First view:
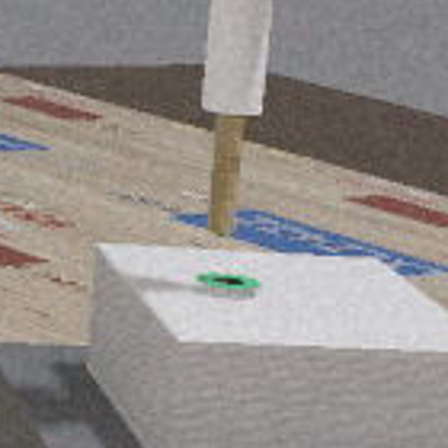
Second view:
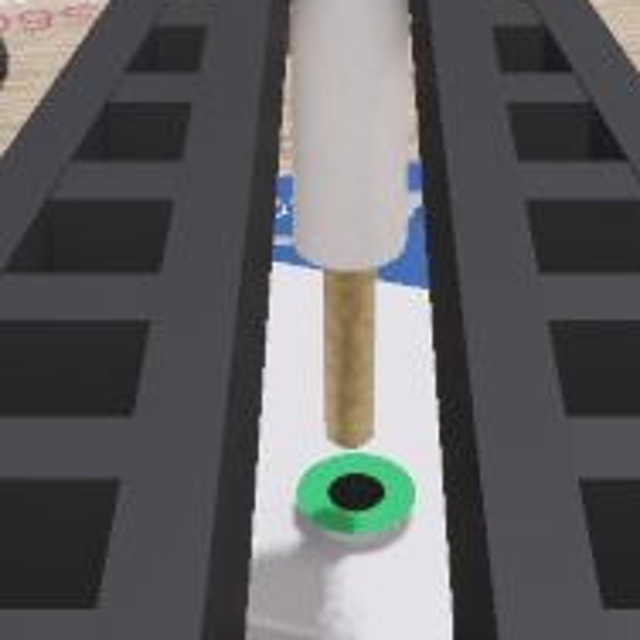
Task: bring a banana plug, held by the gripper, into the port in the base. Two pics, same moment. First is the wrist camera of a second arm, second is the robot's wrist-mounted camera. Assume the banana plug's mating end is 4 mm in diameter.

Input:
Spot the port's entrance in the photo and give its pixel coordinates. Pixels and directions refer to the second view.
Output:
(356, 492)
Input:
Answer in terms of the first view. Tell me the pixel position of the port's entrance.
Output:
(229, 281)
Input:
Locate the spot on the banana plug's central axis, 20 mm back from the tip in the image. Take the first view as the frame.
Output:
(232, 95)
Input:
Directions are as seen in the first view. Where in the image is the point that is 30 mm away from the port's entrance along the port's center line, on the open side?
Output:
(248, 74)
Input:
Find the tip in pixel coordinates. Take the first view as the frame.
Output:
(219, 234)
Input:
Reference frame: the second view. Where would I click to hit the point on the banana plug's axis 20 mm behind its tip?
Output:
(349, 216)
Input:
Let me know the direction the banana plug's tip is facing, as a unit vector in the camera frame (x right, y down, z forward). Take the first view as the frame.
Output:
[-0.13, 0.93, 0.33]
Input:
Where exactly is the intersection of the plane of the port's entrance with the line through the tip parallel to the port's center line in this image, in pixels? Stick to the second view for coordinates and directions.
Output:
(349, 509)
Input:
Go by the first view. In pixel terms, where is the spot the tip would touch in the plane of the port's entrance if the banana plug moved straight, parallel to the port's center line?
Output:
(215, 280)
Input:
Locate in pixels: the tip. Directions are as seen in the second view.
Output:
(349, 438)
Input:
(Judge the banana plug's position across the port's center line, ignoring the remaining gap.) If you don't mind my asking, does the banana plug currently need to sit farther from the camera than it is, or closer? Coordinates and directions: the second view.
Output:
farther
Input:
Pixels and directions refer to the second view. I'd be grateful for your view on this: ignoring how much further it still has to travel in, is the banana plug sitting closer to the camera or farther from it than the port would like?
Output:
closer
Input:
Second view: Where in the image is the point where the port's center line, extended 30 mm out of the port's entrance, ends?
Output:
(356, 165)
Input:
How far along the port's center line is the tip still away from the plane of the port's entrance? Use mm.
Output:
6.8 mm
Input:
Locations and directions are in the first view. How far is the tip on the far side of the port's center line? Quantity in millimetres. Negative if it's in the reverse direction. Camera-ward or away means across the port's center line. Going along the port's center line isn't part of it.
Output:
-0.6
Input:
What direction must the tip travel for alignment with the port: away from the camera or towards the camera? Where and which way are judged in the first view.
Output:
away
